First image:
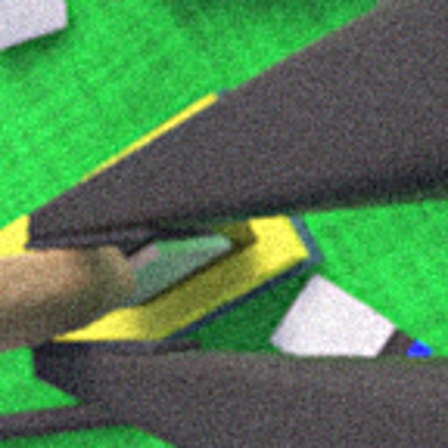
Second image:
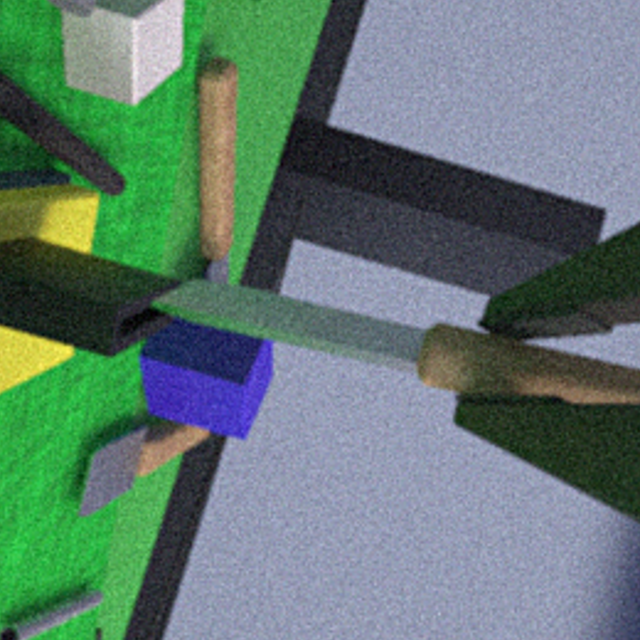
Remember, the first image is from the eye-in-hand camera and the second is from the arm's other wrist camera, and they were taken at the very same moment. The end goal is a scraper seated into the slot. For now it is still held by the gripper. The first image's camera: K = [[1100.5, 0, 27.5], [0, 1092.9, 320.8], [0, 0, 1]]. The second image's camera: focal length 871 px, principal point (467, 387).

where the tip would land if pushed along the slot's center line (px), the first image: (196, 271)
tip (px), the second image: (174, 292)
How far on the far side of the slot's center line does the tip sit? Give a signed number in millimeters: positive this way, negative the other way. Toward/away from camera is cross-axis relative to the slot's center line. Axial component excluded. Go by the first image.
-13.1
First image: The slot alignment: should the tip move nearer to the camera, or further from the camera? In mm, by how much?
13.1 mm further
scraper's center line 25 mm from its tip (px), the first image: (143, 279)
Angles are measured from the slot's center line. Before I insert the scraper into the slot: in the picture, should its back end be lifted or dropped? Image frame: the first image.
Lifted
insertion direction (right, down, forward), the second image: [-0.96, -0.28, -0.04]
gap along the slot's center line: 7.4 mm
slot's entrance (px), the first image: (138, 256)
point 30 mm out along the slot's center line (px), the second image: (287, 356)
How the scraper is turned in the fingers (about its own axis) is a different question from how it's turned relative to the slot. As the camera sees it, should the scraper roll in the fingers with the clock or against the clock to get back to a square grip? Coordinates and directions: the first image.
with the clock
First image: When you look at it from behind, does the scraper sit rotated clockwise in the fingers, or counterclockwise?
counterclockwise
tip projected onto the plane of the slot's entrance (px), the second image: (137, 281)
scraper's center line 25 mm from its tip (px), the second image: (300, 321)
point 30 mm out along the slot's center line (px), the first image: (81, 256)
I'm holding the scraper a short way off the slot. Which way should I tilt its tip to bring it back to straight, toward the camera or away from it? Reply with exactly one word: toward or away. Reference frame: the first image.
toward
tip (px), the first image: (184, 271)
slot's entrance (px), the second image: (148, 316)
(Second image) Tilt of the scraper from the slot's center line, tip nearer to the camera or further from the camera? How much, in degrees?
1° further
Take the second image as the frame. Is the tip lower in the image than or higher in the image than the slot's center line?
higher
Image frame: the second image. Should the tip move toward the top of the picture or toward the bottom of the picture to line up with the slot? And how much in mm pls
6.1 mm down
